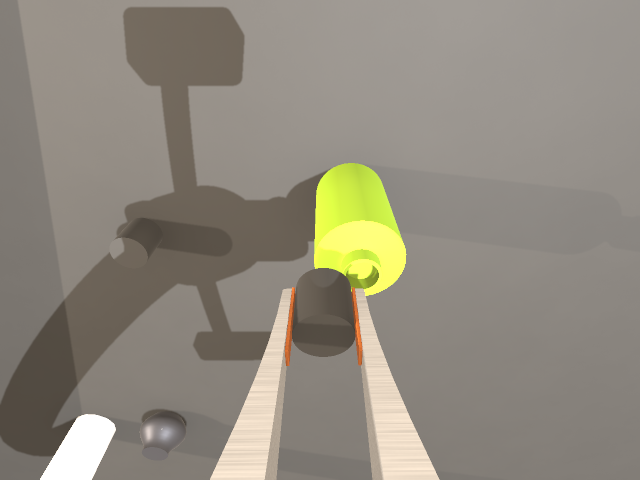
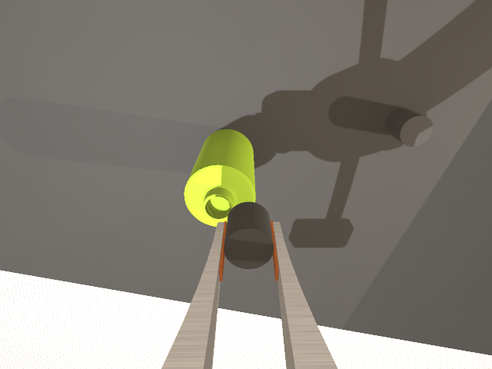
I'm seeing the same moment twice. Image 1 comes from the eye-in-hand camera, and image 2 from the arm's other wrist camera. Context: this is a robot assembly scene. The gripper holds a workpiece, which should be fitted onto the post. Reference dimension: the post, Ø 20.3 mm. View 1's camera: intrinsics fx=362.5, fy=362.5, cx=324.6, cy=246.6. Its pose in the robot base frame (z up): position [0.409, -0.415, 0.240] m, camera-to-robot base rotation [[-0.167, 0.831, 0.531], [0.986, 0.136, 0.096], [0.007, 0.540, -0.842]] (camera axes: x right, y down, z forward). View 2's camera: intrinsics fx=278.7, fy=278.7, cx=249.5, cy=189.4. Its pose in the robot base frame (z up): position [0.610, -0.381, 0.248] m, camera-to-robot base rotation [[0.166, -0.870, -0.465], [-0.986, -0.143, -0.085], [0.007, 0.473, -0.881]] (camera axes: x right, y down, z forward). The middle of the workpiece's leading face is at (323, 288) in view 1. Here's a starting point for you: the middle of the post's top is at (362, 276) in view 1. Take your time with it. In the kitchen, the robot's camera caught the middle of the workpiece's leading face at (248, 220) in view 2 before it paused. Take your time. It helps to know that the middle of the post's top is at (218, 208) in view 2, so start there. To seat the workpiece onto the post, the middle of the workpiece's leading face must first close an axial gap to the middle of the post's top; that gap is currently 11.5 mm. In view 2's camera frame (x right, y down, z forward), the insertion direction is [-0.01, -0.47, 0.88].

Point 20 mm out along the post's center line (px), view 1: (366, 303)
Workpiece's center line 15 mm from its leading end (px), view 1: (323, 312)
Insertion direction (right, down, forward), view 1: [-0.01, -0.54, 0.84]
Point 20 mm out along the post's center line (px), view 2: (215, 226)
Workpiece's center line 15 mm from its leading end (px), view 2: (248, 234)
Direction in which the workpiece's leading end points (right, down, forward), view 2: [-0.01, -0.43, 0.90]
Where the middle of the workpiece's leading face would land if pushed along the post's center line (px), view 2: (248, 210)
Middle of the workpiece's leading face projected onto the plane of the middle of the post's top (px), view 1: (323, 274)
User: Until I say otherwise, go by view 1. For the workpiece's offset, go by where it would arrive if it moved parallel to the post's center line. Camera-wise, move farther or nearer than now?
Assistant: Farther
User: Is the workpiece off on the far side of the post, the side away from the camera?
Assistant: No
